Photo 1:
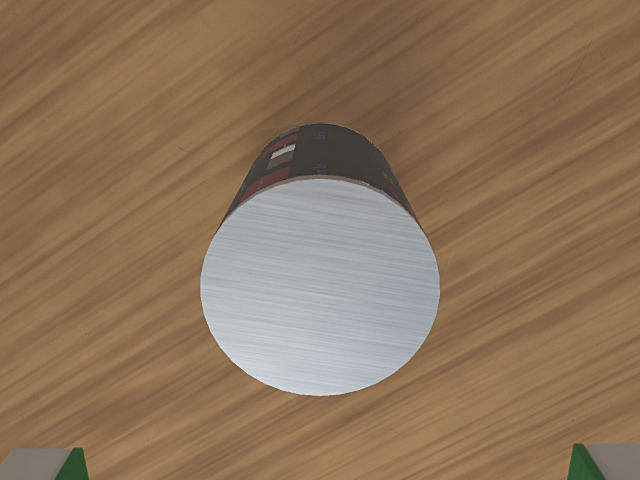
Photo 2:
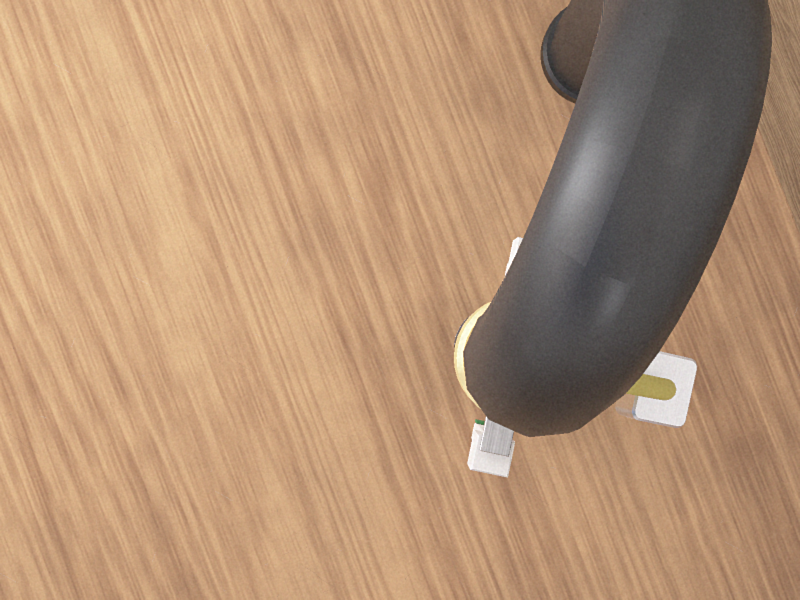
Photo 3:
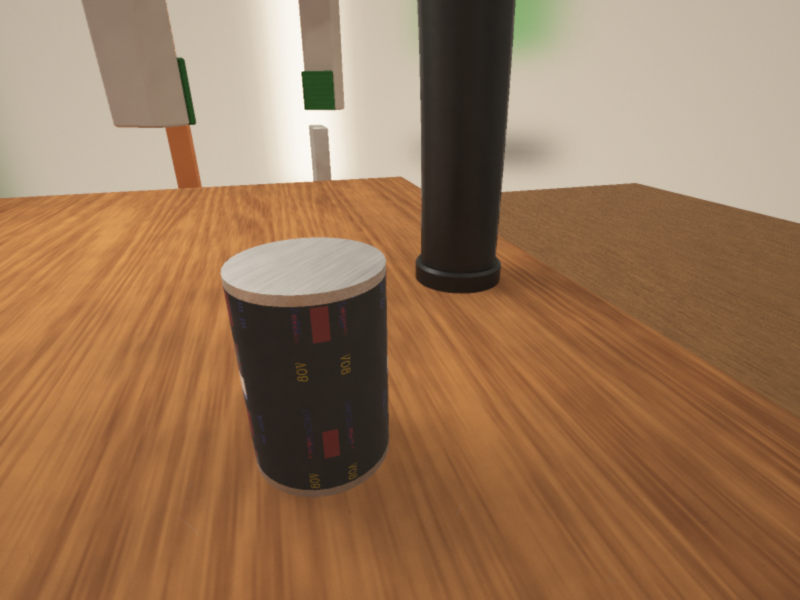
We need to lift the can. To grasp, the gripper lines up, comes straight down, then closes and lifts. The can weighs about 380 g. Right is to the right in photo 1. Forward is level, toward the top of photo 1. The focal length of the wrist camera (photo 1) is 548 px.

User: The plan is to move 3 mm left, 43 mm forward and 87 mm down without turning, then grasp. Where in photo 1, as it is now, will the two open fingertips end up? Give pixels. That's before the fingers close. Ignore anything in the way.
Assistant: (164, 178) and (467, 174)

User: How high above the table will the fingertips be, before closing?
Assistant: 86 mm

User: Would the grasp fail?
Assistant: Yes.
